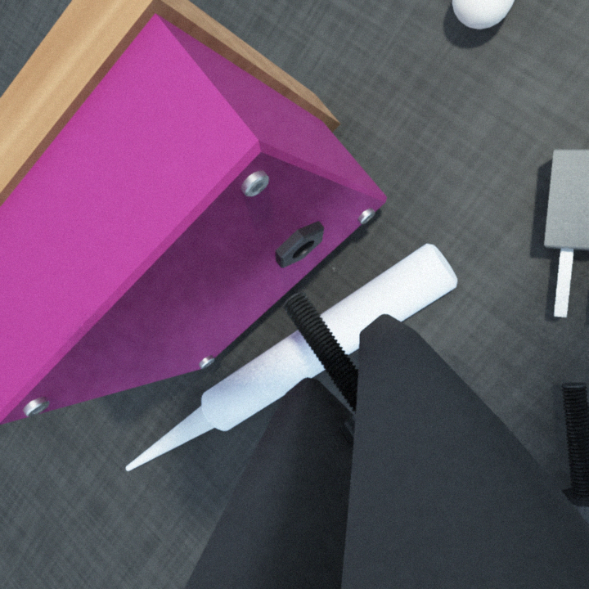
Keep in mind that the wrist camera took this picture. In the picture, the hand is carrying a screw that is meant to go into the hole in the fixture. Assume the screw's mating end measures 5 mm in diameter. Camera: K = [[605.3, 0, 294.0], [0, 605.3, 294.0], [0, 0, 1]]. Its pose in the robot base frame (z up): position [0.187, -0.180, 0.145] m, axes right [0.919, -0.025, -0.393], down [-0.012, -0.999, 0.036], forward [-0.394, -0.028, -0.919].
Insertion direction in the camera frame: [-0.59, -0.77, 0.22]
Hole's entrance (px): (303,249)
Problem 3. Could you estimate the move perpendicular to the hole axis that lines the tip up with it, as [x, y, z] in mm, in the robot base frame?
[3.6, 2.9, -9.6]
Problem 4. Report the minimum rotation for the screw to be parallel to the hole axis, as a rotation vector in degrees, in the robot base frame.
[6, 5, 0]
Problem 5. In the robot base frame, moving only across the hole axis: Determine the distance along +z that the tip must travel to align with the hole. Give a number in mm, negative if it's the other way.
-10
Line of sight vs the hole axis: 74.2°
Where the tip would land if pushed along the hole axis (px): (266,264)
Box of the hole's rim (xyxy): [292, 240, 314, 258]
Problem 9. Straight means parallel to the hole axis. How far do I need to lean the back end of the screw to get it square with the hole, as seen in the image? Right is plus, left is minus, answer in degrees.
2.7°
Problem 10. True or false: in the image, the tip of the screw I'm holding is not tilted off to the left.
True
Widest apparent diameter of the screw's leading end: 26 px
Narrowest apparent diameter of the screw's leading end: 9 px
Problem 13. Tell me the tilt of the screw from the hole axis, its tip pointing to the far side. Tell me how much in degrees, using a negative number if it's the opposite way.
7.1
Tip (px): (293,299)
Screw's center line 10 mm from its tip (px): (323,344)
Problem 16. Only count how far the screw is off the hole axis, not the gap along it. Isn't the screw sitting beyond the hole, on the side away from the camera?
No
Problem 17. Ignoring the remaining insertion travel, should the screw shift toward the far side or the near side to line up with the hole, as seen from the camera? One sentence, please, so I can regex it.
It should shift toward the far side.
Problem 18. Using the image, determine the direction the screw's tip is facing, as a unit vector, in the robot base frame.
[-0.61, 0.78, -0.13]
